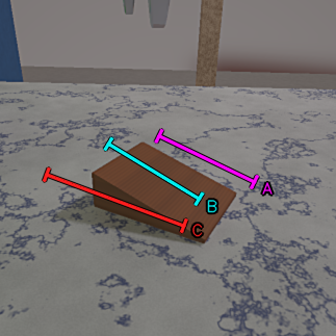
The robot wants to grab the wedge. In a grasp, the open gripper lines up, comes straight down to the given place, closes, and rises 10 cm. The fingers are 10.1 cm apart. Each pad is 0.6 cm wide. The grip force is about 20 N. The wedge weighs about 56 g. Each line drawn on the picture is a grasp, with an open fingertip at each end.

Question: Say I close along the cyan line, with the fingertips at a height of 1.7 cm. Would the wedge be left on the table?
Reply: Yes.
